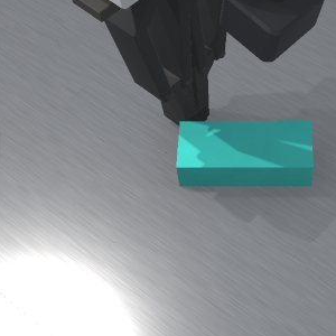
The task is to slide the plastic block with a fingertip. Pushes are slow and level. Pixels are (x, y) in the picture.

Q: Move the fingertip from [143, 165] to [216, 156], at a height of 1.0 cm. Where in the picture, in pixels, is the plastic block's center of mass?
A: [245, 153]

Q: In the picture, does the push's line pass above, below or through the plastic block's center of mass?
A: Through it

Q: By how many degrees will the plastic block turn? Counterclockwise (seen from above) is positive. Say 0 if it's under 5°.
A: 0
